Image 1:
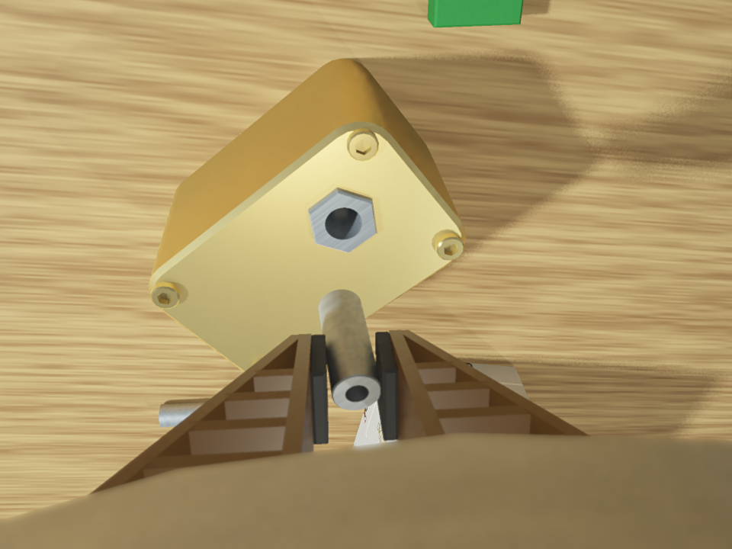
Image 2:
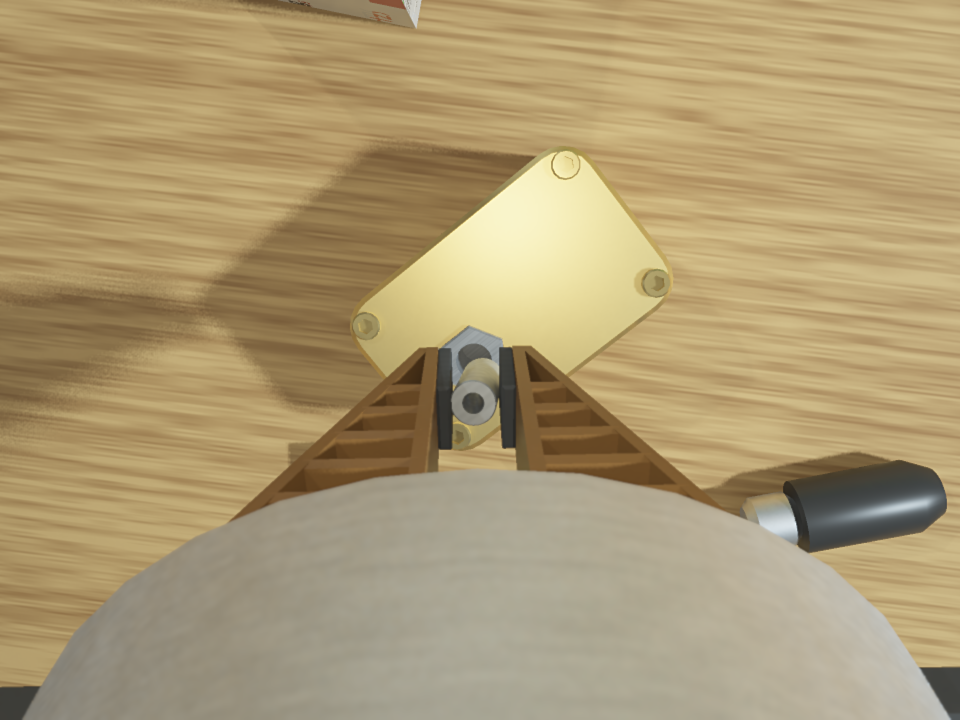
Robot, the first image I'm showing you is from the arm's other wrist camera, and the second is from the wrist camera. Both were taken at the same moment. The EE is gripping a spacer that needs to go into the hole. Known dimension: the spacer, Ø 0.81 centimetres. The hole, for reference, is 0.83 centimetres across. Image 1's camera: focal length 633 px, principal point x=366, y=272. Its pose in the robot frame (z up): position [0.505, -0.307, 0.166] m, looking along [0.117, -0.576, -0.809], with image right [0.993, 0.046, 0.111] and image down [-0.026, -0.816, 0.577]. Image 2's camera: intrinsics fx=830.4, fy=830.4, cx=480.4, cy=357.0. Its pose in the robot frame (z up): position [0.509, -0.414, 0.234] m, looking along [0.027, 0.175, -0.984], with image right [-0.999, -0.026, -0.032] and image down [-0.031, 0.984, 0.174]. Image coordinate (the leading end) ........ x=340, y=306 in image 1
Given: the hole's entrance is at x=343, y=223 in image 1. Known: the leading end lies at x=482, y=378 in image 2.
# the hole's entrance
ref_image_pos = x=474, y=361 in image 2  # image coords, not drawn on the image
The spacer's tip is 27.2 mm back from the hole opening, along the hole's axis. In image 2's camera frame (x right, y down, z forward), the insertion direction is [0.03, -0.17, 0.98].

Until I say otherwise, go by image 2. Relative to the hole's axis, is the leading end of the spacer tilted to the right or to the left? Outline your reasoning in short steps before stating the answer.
Leading end at x=482, y=378
20 mm back along its center line: x=474, y=400
If it were straight, that would be at x=479, y=401
The difference has a component of 5.0 px to the left
At about 5.74 px/mm, that's 5.0 / 5.74 = 0.9 mm
Its tail end leans asin(0.9 / 20) = 3° that way, so its leading end points to the right
=> right
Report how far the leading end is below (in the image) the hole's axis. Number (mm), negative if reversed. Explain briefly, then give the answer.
Leading end at x=482, y=378, hole at x=474, y=361
Gap along the axis ≈ 27.2 mm
Pushed straight in, it lands at x=486, y=354
Its miss has a component of 6.5 px toward the top of the picture
Scale that way ≈ 4.28 px/mm
Offset = 6.5 / 4.28 = 1.5 mm
=> -1.5
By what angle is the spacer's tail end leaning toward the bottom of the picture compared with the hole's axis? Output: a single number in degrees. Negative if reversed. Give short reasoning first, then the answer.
Leading end at x=482, y=378
20 mm back along its center line: x=474, y=400
If it were straight, that would be at x=479, y=401
The difference has a component of 0.7 px toward the top of the picture
At about 5.6 px/mm, that's 0.7 / 5.6 = 0.1 mm
Its tail end leans asin(0.1 / 20) = 0° that way
=> 0
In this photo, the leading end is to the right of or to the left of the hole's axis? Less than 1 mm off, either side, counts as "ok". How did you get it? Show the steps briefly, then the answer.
Leading end at x=482, y=378, hole at x=474, y=361
Gap along the axis ≈ 27.2 mm
Pushed straight in, it lands at x=486, y=354
Its miss has a component of 12.4 px to the right
Scale that way ≈ 4.34 px/mm
Offset = 12.4 / 4.34 = 2.9 mm
=> right
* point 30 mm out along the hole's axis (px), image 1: x=356, y=308
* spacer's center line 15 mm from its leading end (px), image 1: x=350, y=362
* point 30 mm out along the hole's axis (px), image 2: x=467, y=388
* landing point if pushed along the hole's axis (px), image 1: x=330, y=230
